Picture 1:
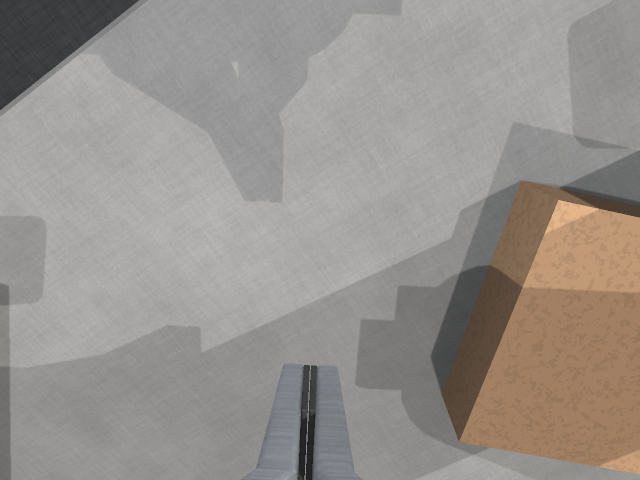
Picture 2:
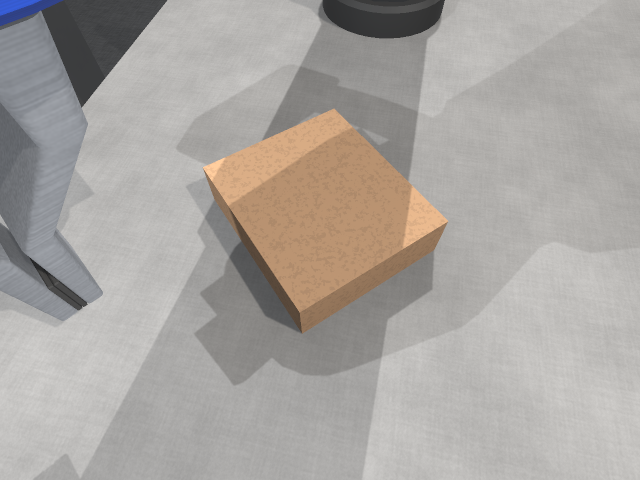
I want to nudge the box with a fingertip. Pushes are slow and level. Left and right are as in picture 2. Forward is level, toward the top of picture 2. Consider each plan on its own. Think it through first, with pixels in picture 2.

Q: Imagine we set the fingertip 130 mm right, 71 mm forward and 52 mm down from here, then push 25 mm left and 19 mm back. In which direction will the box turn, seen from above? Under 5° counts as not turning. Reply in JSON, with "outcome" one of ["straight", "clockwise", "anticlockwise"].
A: Center of mass: (319, 209)
Path: (438, 196) to (390, 228)
Looking along the push, its line passes 25 mm left of the center of mass.
Pushing on the left turns it clockwise.
Answer: {"outcome": "clockwise"}

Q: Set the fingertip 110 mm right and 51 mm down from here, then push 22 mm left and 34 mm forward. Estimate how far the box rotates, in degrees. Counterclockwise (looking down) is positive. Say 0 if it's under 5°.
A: Center of mass: (319, 209)
Path: (418, 338) to (357, 262)
The line of the push goes through the center of mass.
That leaves almost no lever to turn it.
Answer: 0
